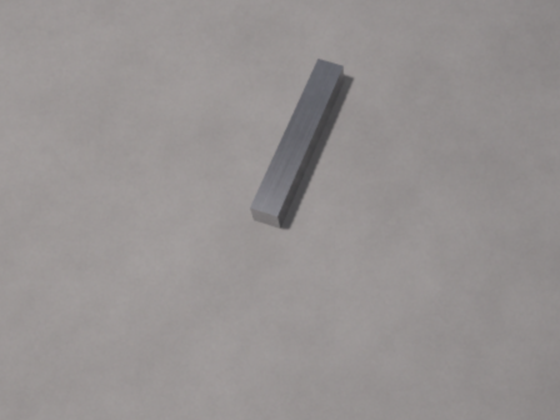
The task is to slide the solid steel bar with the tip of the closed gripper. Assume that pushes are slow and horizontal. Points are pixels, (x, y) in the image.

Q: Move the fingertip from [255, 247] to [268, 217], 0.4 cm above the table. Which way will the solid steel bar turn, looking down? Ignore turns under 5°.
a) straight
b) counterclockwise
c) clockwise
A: a
